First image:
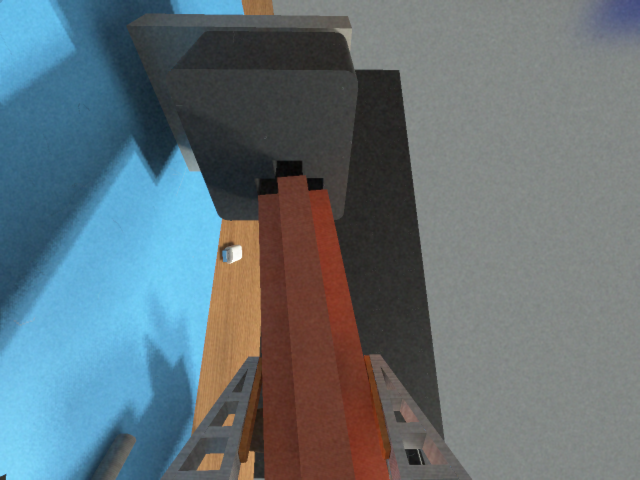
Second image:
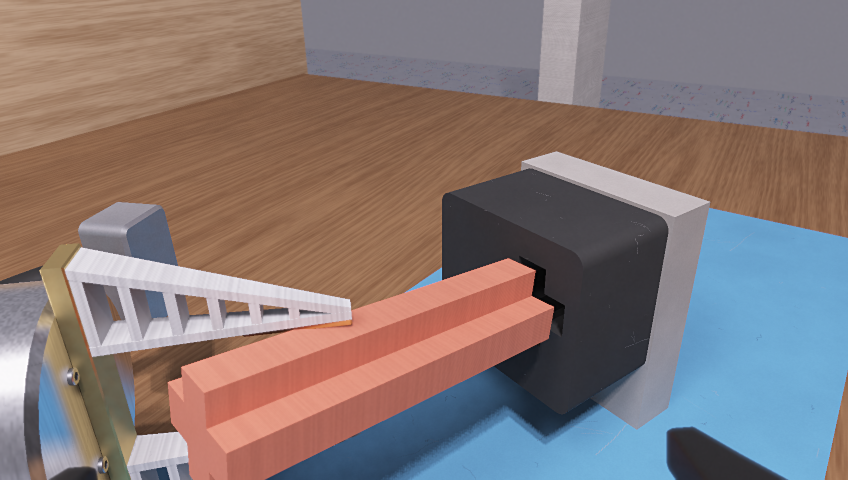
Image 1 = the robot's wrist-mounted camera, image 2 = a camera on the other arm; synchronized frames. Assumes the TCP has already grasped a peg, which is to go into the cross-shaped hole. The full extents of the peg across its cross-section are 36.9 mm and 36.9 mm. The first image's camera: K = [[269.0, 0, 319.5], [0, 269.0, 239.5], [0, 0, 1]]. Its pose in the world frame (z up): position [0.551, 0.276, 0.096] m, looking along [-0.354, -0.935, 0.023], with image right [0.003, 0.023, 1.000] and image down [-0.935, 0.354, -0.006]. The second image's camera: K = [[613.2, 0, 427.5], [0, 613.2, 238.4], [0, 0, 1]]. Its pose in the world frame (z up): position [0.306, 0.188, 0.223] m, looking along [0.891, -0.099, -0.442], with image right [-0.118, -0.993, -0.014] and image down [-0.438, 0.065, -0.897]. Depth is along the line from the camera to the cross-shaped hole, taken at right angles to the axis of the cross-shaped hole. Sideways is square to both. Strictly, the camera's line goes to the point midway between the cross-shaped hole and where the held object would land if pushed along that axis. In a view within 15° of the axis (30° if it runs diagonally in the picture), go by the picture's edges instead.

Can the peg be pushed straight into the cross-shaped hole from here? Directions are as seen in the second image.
Not yet. Swing the peg's back end 9 deg away from the camera, pivoting on its tip. Shift the peg 1.4 mm down in the image and 2.4 mm away from the camera. Then push it straight in.
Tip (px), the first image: [293, 201]
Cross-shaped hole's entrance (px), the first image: [289, 189]
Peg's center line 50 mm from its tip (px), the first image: [303, 283]
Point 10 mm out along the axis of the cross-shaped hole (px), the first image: [289, 201]
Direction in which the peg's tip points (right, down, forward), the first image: [-0.14, -0.83, 0.54]
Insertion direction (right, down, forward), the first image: [-0.02, -0.77, 0.63]
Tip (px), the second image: [515, 304]
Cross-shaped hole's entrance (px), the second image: [529, 301]
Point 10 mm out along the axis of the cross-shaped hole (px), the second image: [512, 309]
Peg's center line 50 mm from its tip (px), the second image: [427, 341]
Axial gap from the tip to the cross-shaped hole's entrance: 9.3 mm
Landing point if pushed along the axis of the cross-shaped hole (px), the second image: [531, 297]
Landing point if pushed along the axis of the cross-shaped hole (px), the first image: [294, 190]
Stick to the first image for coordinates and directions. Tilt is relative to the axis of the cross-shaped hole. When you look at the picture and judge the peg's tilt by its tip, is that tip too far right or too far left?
The tip is too far left.
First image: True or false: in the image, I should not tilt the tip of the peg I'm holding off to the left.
True
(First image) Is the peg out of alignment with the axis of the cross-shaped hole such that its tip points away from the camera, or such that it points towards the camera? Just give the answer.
Towards
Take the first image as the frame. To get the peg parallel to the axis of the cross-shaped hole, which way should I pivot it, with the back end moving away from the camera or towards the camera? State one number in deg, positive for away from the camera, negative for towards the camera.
-5
